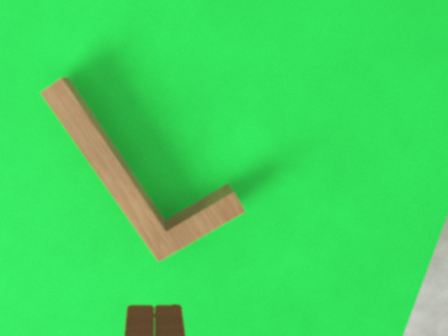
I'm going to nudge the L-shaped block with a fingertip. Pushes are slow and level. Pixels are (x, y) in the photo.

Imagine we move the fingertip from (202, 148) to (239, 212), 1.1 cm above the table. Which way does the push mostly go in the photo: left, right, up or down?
down

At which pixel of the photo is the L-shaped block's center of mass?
(140, 184)

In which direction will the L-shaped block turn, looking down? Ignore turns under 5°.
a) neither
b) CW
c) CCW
b
